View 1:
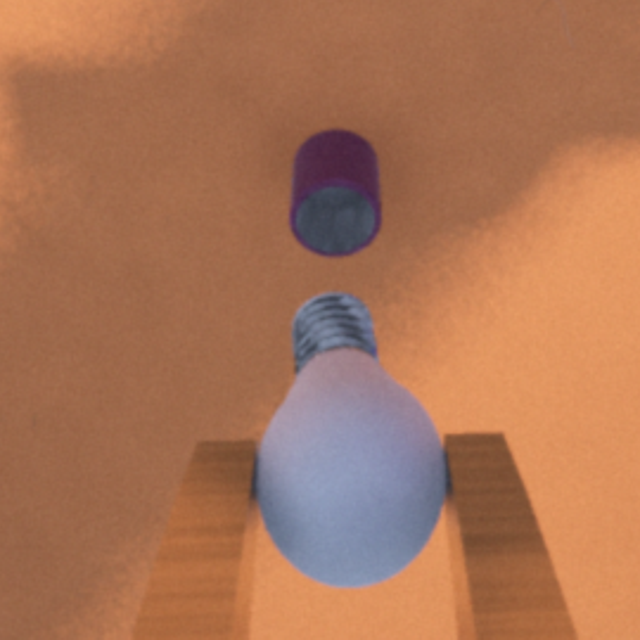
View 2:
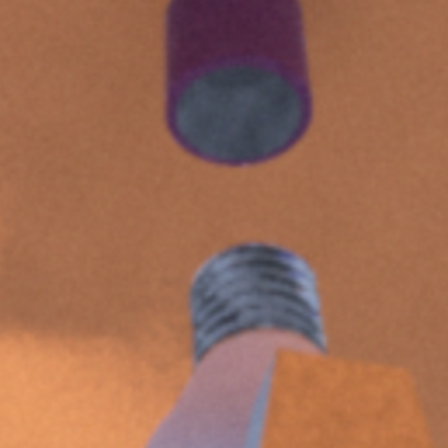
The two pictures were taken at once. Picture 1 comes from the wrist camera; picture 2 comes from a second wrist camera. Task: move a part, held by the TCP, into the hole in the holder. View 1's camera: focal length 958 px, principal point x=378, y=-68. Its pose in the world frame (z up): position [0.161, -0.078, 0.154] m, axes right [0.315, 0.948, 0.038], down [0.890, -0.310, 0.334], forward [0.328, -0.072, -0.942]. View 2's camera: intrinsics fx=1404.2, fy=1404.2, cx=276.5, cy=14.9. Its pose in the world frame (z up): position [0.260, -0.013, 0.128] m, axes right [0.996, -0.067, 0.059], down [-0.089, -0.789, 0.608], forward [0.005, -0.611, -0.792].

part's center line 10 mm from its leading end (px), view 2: x=260, y=365
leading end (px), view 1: x=331, y=321
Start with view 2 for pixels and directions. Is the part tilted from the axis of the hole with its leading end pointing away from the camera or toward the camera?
away
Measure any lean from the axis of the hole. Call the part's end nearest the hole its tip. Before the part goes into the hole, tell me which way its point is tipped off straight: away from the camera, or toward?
Away
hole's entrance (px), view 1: x=335, y=220
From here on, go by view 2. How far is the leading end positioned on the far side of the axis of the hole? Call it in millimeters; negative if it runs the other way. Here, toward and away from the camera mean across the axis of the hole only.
1
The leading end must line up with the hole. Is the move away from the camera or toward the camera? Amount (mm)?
1 mm toward
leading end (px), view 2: x=252, y=286
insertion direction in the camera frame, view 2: [-0.06, -0.61, 0.79]
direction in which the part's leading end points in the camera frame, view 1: [-0.14, -0.33, 0.93]
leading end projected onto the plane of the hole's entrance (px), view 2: x=242, y=118
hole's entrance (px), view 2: x=239, y=114
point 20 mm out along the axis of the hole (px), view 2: x=246, y=254
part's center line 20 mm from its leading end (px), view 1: x=346, y=432
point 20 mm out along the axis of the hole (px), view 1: x=334, y=302
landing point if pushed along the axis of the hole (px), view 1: x=332, y=223
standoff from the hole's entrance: 23 mm
